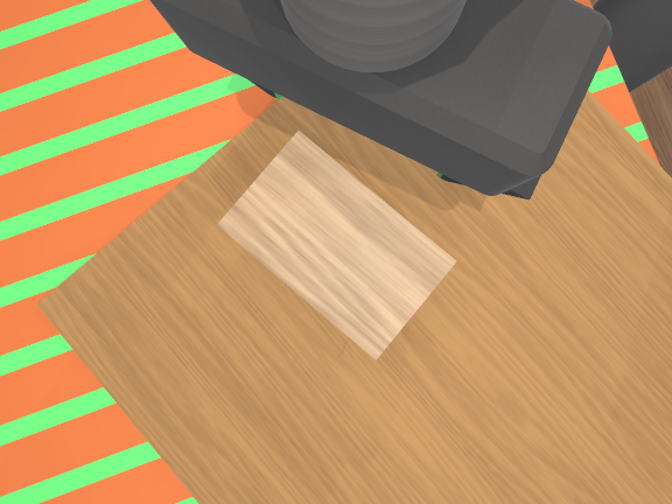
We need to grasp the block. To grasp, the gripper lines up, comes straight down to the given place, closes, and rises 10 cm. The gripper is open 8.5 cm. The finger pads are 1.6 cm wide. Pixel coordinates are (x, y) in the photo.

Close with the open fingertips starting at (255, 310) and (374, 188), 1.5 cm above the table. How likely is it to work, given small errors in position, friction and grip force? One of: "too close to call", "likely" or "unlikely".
likely
